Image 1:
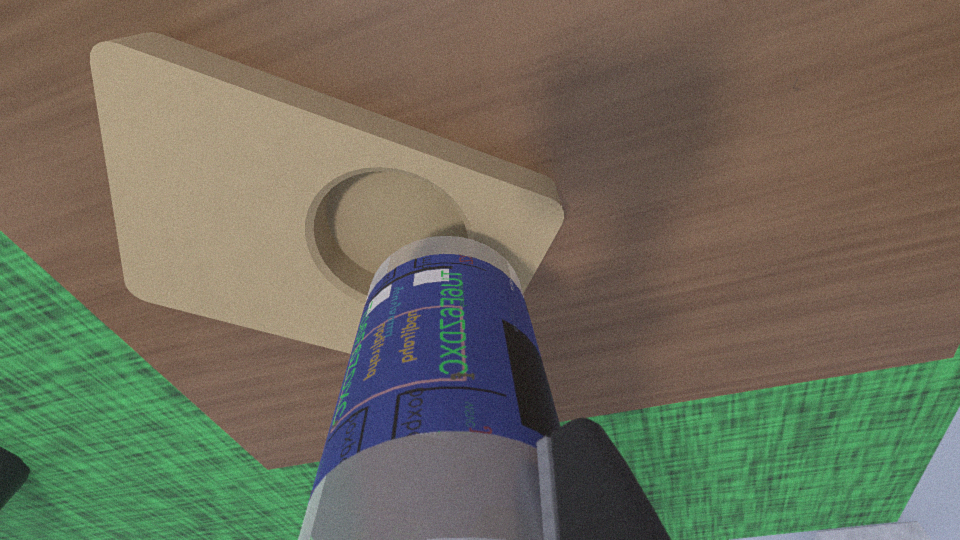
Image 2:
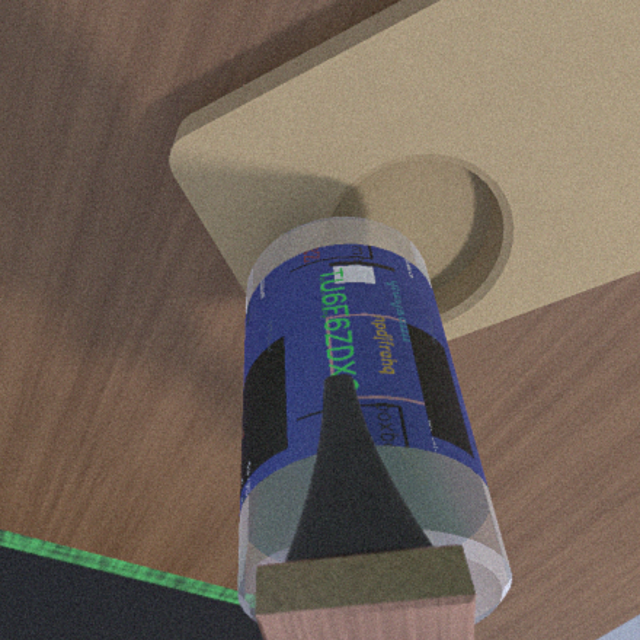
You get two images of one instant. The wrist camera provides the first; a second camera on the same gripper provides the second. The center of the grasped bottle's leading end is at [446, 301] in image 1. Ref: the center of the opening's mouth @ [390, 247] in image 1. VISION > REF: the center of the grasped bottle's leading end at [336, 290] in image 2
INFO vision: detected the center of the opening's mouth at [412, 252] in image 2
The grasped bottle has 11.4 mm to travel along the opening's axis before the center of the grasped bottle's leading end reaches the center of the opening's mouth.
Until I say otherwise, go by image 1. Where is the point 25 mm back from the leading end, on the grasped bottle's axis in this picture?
[446, 356]
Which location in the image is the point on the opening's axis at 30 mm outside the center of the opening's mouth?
[368, 311]
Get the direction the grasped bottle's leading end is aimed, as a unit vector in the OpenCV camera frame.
[-0.07, -0.50, 0.86]
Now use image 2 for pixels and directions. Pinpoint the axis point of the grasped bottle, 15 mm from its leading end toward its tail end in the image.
[340, 330]
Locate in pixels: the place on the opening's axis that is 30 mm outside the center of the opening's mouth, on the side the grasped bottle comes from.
[434, 315]
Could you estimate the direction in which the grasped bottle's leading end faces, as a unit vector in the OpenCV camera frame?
[-0.01, -0.75, 0.66]
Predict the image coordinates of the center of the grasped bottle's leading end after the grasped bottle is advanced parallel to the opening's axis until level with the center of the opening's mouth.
[332, 267]
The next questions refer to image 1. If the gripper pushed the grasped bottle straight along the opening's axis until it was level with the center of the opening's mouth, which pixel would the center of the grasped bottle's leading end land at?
[449, 278]
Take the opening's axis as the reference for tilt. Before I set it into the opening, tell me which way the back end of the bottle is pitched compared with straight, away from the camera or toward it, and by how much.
Toward the camera by 7°
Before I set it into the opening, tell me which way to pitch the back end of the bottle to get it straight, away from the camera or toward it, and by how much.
Away from the camera by 7°
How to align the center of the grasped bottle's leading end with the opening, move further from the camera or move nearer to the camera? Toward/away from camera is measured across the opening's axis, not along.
nearer
